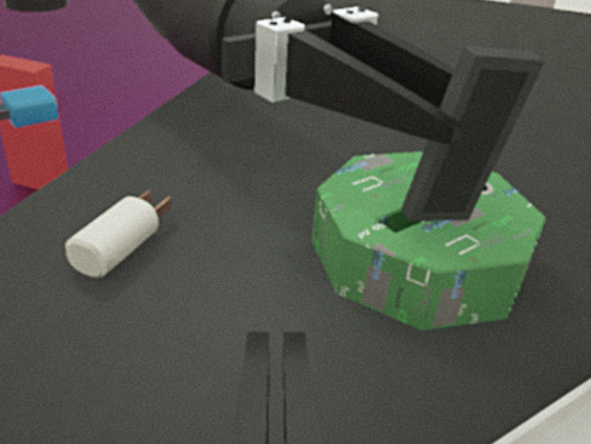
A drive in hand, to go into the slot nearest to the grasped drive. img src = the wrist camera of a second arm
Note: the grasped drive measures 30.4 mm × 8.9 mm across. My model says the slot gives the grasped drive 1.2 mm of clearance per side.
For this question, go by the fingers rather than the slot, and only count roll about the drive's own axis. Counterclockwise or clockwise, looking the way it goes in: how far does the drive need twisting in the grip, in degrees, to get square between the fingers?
counterclockwise, 21.5 degrees
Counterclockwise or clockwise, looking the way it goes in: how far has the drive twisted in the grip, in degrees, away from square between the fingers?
clockwise, 21.5 degrees
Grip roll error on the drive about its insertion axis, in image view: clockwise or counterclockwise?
clockwise
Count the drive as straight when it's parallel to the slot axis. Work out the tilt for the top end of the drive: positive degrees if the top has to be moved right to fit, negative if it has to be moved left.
-8.2°
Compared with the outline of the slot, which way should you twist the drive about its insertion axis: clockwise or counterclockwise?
Twist it counterclockwise.
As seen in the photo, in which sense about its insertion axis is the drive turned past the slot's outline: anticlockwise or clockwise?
clockwise
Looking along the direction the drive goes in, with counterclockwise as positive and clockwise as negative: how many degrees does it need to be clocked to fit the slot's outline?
21.2°
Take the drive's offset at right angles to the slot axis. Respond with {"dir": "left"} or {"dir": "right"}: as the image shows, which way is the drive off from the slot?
{"dir": "right"}
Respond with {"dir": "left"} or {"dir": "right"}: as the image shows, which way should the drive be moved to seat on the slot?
{"dir": "left"}
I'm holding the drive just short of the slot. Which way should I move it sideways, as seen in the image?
Left.
